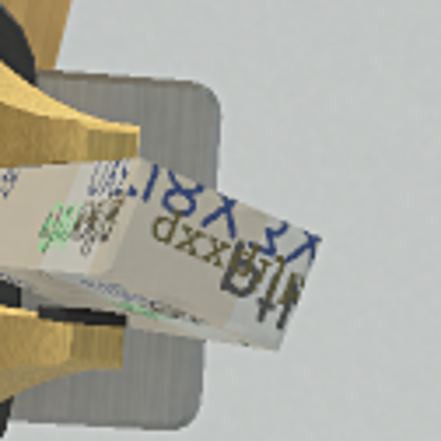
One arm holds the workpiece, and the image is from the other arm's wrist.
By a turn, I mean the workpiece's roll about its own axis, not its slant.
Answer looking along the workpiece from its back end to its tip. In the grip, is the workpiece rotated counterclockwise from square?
yes

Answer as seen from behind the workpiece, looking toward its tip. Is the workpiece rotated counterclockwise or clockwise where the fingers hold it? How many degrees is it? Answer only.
counterclockwise, 18 degrees
